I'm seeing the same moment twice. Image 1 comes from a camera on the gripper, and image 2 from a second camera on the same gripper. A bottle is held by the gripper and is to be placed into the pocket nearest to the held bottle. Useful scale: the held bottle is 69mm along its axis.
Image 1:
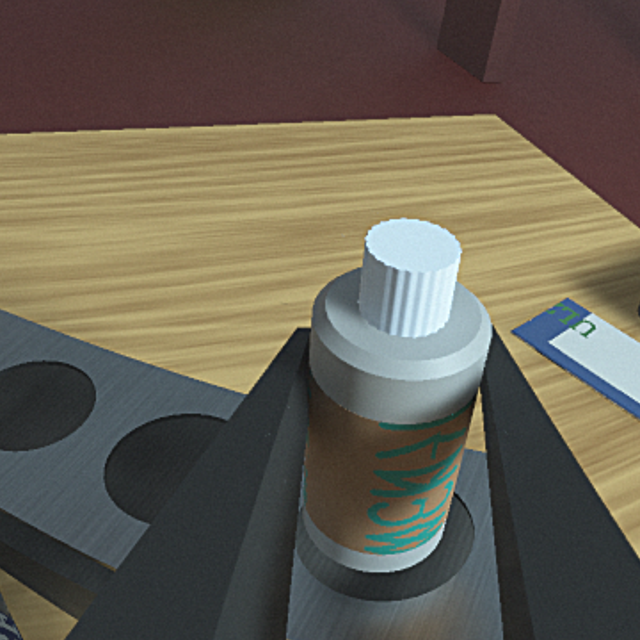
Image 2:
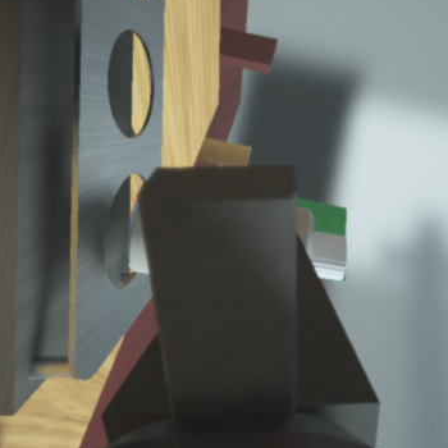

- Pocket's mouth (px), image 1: [383, 529]
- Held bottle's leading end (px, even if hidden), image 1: [373, 519]
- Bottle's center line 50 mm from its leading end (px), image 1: [399, 340]
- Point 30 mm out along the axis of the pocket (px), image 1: [378, 429]
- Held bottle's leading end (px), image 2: [144, 225]
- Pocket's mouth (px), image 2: [131, 227]
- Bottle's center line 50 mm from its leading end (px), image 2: [288, 249]
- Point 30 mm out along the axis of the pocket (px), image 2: [218, 228]
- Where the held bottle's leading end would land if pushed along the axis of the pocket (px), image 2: [129, 225]
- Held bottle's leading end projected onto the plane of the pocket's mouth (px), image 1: [374, 535]

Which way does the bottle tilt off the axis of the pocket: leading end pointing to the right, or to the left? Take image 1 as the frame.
Left

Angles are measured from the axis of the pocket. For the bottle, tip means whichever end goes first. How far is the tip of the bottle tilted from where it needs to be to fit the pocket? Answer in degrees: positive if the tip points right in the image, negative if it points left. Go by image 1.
-7°

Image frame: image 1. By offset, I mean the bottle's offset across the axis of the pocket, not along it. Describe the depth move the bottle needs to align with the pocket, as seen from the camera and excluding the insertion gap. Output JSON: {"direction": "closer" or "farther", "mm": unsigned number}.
{"direction": "farther", "mm": 1.4}

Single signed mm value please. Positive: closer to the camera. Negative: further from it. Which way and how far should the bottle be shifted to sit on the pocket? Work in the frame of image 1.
-1.4

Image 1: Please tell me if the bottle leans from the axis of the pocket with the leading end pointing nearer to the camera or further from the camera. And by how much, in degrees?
Further, 5 degrees

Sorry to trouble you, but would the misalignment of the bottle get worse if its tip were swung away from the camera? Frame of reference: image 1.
Yes

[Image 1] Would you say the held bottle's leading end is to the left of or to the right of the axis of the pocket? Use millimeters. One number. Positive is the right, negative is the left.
-2.0
